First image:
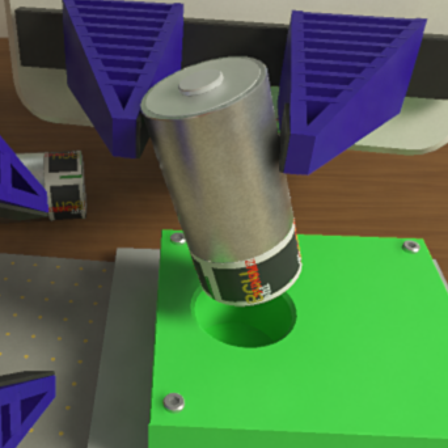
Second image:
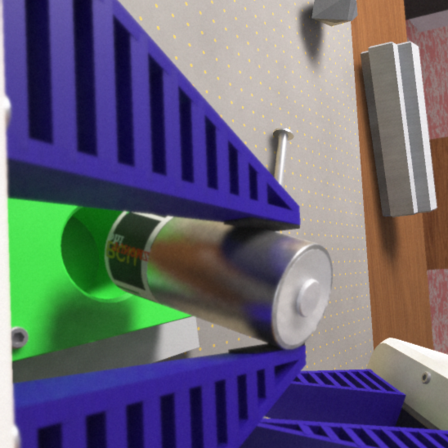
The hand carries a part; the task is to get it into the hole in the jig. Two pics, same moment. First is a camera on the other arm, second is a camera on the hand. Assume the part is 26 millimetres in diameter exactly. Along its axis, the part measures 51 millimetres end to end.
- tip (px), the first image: (249, 270)
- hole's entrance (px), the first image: (243, 308)
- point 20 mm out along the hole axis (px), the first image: (252, 251)
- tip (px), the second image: (146, 247)
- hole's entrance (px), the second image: (109, 251)
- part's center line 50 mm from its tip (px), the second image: (306, 297)
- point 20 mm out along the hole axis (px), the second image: (165, 245)
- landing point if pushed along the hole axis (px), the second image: (109, 250)
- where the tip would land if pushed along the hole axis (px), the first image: (243, 307)

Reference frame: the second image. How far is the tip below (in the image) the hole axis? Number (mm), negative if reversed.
0
